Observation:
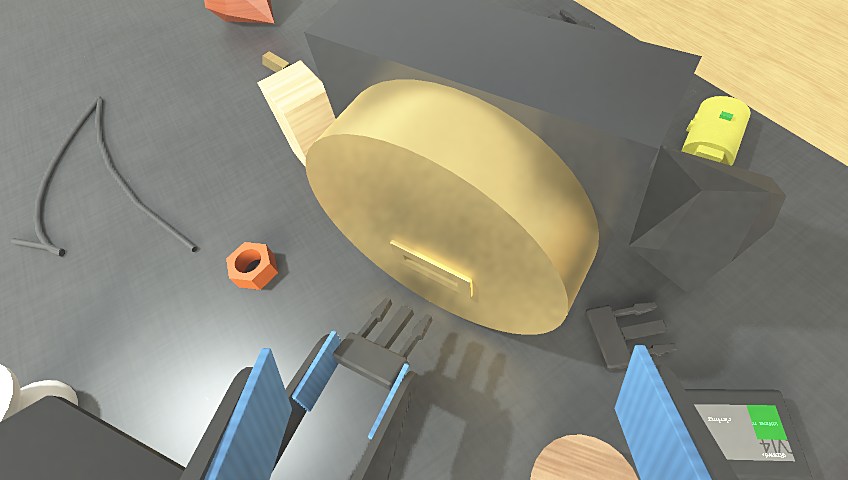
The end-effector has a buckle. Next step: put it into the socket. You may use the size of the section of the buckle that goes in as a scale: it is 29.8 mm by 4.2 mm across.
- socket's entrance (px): (429,270)
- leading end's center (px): (408,308)
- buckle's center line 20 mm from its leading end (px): (384,340)
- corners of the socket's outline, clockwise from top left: (402,254), (457,282), (457,286), (404,259)
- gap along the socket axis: 0.0196 m
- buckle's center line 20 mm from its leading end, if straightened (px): (385,344)
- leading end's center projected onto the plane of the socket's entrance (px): (429,276)

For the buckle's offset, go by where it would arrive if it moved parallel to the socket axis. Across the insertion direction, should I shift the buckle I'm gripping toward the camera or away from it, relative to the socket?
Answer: I should shift it toward the camera.

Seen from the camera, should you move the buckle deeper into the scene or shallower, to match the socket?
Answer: Shallower

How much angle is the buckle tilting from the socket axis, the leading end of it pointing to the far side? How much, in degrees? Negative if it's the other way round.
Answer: 11

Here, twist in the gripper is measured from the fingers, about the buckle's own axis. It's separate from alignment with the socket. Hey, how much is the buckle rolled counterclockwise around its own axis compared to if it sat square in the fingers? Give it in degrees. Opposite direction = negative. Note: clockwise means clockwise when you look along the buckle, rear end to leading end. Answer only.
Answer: 11

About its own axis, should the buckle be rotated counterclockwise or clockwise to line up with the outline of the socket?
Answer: clockwise

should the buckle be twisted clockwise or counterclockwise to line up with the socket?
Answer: clockwise

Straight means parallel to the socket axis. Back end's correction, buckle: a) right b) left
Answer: a

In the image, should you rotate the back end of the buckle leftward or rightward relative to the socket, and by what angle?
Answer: Rightward, 3°
